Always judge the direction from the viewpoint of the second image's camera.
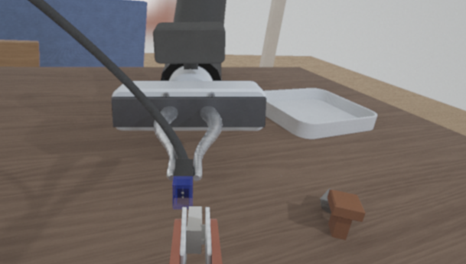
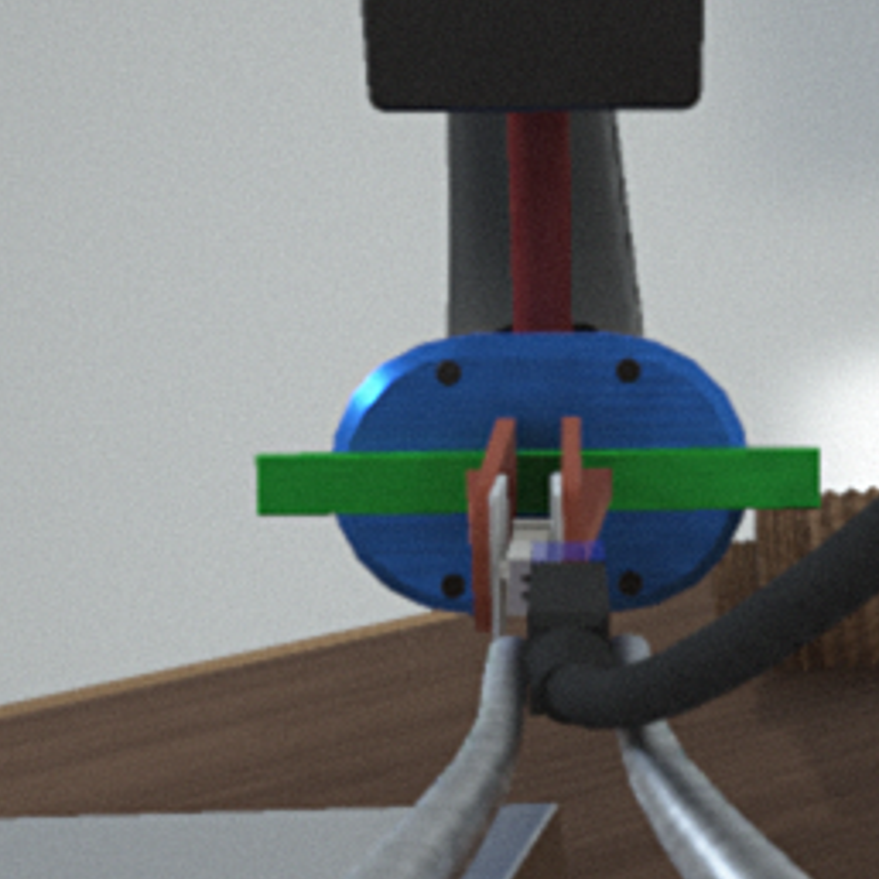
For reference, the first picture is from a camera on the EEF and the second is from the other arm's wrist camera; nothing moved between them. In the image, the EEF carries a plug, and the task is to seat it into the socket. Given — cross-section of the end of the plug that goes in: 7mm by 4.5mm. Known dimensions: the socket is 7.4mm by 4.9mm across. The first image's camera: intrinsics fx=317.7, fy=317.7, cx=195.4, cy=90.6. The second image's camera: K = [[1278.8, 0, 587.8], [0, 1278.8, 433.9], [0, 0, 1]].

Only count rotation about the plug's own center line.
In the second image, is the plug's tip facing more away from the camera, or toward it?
toward
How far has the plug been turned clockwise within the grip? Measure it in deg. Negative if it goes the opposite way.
0
